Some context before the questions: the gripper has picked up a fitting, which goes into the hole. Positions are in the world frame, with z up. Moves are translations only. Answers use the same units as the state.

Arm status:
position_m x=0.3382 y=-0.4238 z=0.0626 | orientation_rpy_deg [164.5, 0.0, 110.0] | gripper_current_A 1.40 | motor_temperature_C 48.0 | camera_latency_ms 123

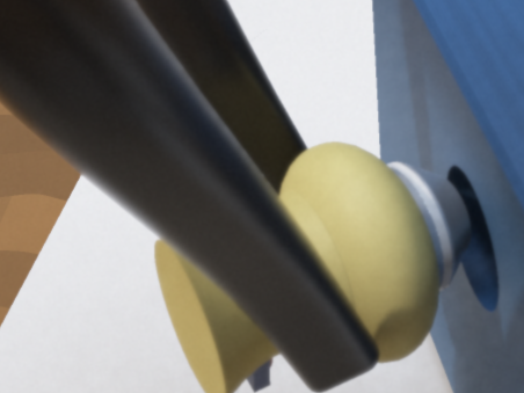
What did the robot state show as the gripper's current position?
x=0.3382 y=-0.4238 z=0.0626

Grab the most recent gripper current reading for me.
1.40 A
